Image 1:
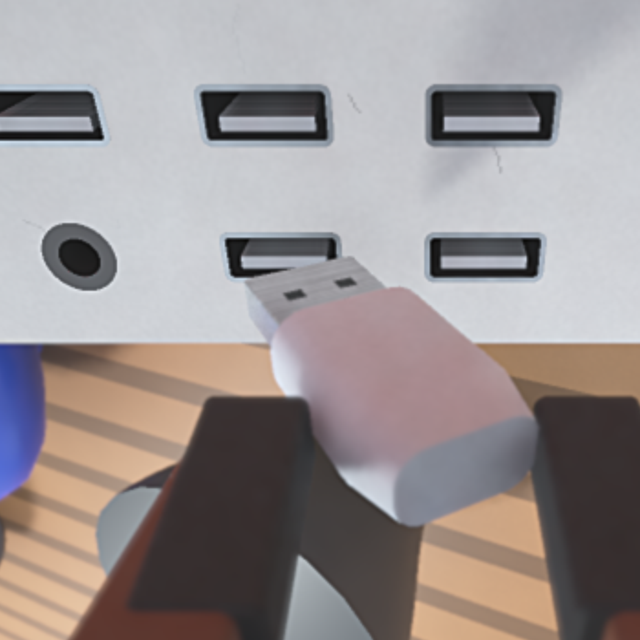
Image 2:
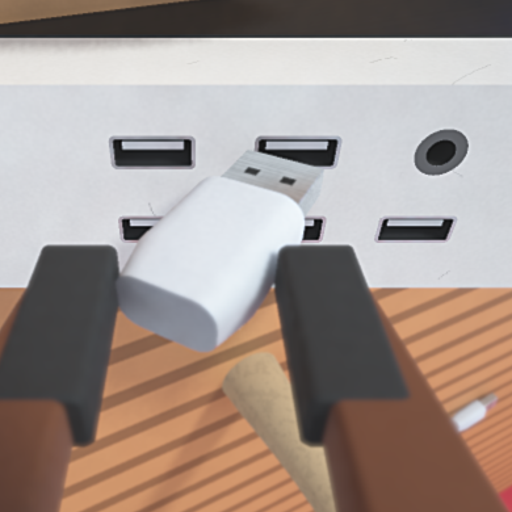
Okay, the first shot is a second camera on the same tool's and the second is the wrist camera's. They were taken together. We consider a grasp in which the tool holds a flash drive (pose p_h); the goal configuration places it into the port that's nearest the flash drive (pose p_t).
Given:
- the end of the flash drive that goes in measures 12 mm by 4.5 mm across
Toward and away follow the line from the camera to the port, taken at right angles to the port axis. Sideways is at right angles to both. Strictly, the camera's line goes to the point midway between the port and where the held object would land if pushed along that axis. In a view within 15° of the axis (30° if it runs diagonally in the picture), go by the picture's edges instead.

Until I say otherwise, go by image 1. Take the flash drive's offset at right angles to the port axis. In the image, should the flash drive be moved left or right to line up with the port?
Left
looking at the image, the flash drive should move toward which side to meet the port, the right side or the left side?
the left side
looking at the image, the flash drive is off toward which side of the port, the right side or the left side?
the right side
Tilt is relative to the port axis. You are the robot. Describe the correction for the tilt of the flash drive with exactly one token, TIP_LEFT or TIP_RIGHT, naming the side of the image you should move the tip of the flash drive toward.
TIP_RIGHT
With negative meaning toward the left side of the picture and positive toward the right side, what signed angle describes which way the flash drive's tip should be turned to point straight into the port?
+26.9°
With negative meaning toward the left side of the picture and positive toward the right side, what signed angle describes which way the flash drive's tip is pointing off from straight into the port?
-26.9°
